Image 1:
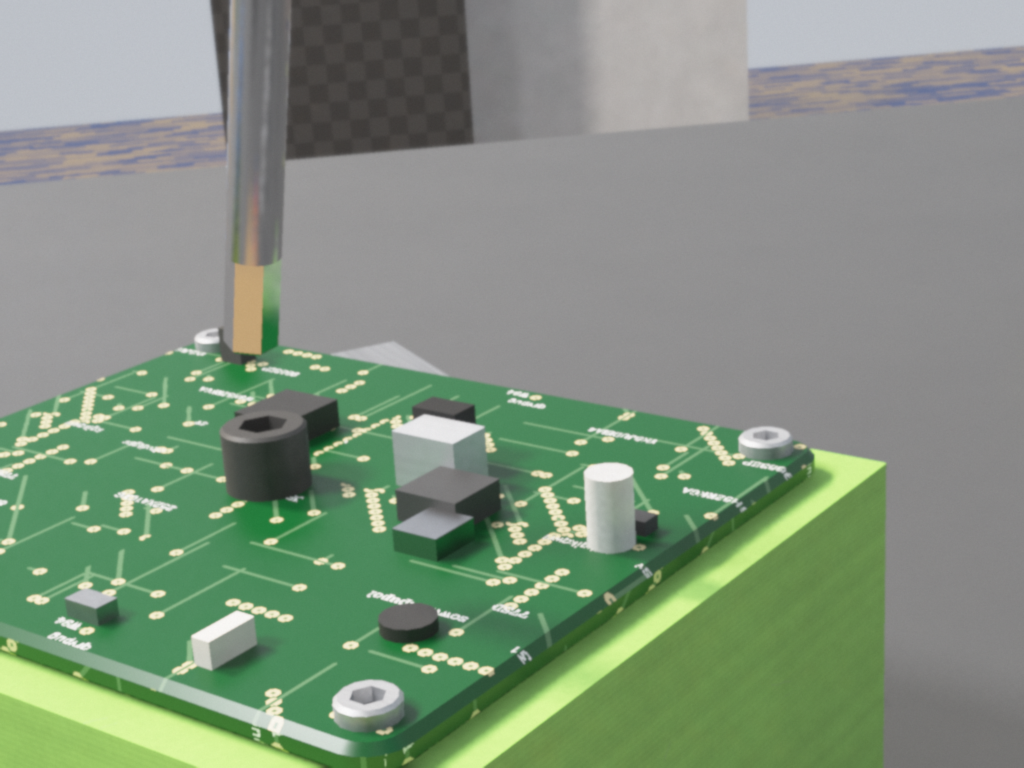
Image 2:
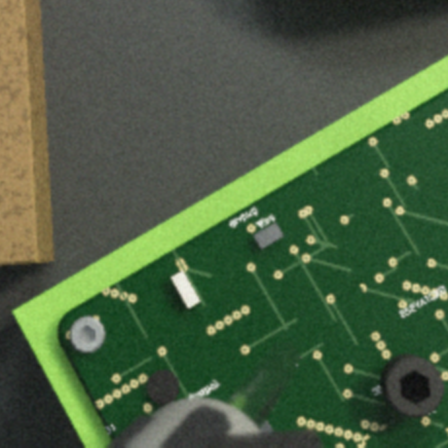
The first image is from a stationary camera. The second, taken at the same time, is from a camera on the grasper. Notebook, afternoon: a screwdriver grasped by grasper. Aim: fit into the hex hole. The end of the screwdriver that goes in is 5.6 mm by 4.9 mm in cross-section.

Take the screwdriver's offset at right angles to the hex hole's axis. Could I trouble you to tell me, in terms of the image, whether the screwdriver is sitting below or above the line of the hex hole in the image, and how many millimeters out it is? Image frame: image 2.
Above, 6.5 mm

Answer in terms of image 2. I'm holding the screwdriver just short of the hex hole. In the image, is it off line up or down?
up

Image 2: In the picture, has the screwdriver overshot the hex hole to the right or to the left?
It has overshot to the left.

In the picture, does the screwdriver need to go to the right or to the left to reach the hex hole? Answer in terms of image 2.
It needs to go to the right.

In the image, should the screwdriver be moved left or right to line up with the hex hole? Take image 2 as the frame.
Right

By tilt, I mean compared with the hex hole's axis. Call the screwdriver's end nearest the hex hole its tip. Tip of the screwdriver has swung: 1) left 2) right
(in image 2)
2

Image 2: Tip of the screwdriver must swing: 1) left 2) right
1

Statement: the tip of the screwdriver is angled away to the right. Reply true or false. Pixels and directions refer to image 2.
true

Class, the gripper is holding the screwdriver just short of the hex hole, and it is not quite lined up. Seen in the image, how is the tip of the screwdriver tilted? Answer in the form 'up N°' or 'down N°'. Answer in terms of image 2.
up 5°

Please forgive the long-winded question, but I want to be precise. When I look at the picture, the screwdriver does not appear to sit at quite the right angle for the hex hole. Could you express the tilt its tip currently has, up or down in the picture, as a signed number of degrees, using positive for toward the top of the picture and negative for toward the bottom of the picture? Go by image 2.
+5°
